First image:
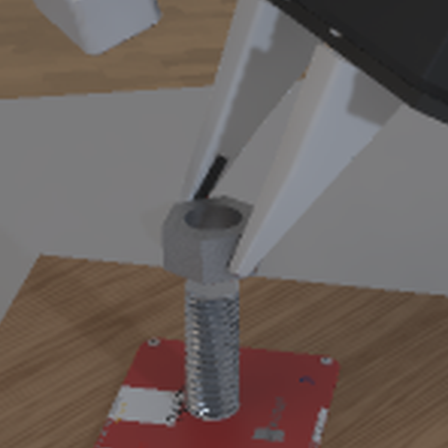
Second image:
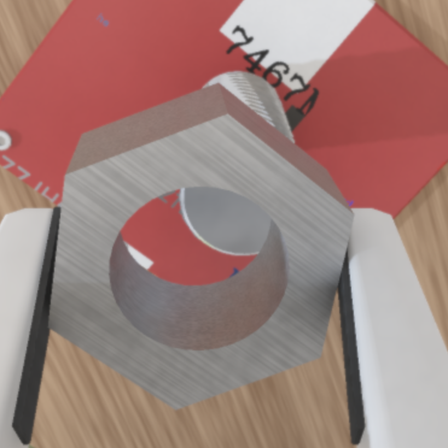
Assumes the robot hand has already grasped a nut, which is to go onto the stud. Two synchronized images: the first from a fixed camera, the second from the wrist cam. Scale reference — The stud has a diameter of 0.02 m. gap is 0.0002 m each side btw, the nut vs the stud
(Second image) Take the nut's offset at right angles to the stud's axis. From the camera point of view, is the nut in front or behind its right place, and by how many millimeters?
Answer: In front, 2.4 mm

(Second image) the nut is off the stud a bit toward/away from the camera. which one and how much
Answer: toward, 2.4 mm

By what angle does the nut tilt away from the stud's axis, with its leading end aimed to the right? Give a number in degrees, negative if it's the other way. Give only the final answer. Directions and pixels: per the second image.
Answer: -4

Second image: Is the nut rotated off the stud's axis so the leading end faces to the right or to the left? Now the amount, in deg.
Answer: 4° left

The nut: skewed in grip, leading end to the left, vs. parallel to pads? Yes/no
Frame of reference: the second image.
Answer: Yes
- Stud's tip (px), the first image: [212, 284]
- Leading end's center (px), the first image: [215, 261]
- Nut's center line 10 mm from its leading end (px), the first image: [214, 235]
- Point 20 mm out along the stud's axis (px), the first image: [212, 235]
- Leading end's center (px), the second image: [195, 216]
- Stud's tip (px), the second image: [243, 199]
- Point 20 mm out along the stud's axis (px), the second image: [248, 253]
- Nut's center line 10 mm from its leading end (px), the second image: [198, 246]
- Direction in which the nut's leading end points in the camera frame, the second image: [-0.09, -0.32, 0.94]
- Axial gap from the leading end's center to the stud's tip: 13.5 mm
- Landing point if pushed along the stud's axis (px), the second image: [198, 184]
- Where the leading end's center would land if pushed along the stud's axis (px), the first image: [215, 294]
